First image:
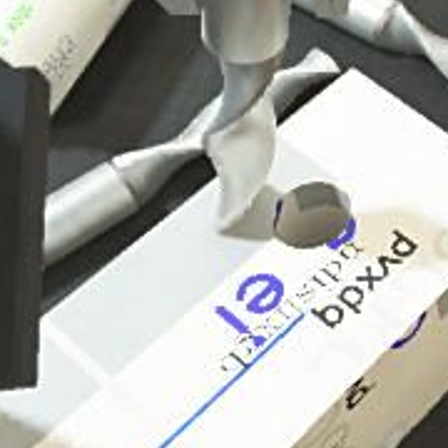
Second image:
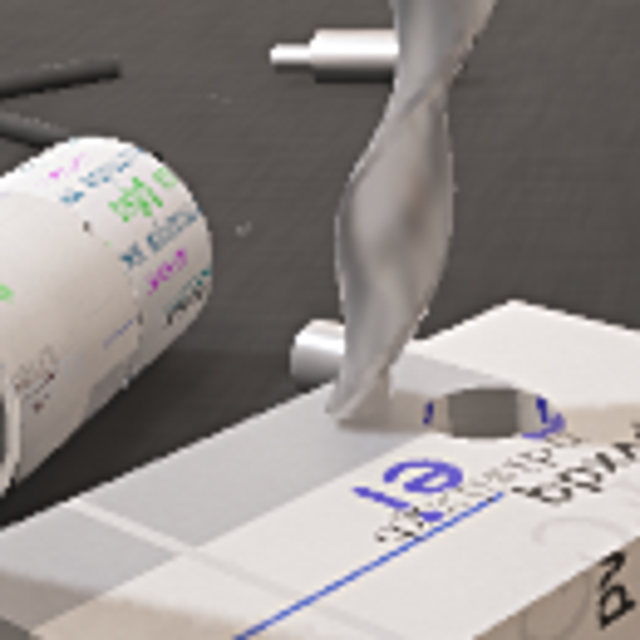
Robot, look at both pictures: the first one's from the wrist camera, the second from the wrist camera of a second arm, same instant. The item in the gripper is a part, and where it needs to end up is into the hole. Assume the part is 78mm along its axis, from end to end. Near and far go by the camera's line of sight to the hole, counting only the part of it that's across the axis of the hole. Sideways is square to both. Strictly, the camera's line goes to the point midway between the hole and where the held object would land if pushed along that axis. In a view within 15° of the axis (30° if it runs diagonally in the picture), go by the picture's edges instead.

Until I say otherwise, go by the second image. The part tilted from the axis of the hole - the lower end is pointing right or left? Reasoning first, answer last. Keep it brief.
Lower end at (359,400)
30 mm back along its center line: (420,93)
If it were straight, that would be at (339,87)
The difference has a component of 80.0 px right
At about 11.38 px/mm, that's 80.0 / 11.38 = 7.0 mm
Its upper end leans asin(7.0 / 30) = 13° that way, so its lower end points left
Final answer: Left

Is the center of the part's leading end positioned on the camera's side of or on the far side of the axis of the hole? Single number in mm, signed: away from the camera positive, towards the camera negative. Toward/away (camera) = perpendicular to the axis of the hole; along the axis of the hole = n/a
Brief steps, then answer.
The second image: lower end at (359,400), hole at (487,412)
The first image: lower end at (234,204), hole at (311,215)
Let g be the gap along the axis, d the offset away from the second image's camera, and s the offset to the right in the second image
s ≈ -12.0 mm
In the second image it looks 1.5 mm out along the axis: 0.92 g + 0.4 d + 0.01 s = 1.5
In the first image it looks 5.6 mm out along the axis: 0.56 g + 0.78 d - 0.27 s = 5.6
Solving: g = 0.6 mm, d = 2.6 mm
Final answer: +2.6
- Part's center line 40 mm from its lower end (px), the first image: (244,50)
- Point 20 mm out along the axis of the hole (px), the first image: (289,142)
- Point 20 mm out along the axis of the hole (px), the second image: (481,206)
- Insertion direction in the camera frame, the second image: [0.06, 0.91, 0.42]
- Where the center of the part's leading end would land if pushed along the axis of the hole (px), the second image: (360,409)
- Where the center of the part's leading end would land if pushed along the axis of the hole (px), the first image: (235,207)
